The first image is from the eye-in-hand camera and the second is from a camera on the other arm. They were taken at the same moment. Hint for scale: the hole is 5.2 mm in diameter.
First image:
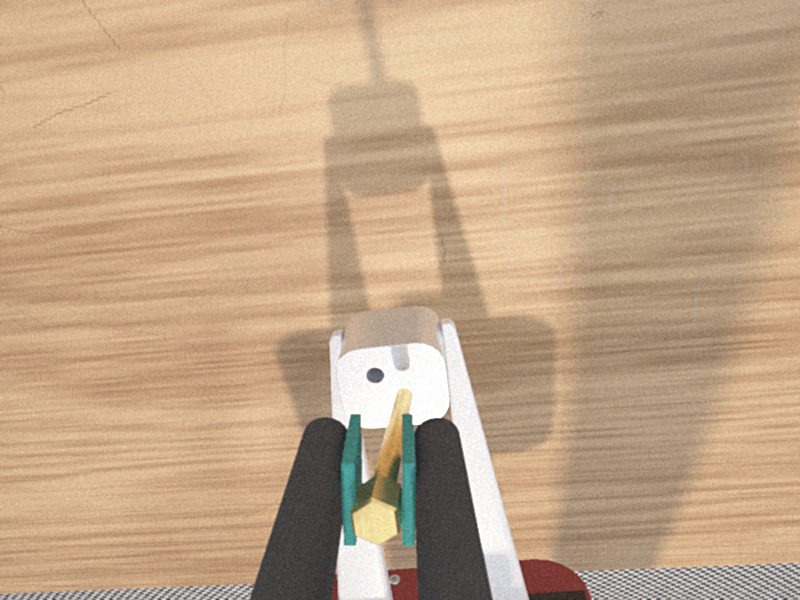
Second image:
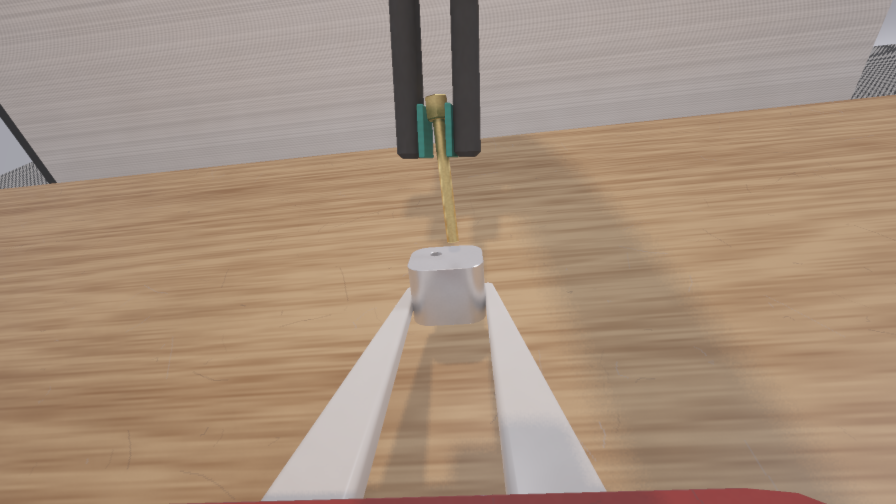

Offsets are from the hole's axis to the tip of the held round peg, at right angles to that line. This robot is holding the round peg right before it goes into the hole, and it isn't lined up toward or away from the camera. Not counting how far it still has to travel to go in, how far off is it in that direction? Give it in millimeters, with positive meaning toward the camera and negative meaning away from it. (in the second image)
+4.1 mm

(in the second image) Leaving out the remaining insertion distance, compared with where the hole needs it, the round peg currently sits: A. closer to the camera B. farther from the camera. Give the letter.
A

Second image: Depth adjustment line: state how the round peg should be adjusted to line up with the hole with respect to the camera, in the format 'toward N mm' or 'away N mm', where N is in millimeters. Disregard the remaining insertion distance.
away 4.1 mm

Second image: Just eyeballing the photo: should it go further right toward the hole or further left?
It should go further left.

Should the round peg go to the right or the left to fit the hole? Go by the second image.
It should go to the left.

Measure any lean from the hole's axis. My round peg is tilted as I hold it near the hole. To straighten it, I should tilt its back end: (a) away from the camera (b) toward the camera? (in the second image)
b

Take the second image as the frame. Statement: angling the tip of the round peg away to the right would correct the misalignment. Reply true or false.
false

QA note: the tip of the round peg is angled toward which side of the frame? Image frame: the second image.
Right
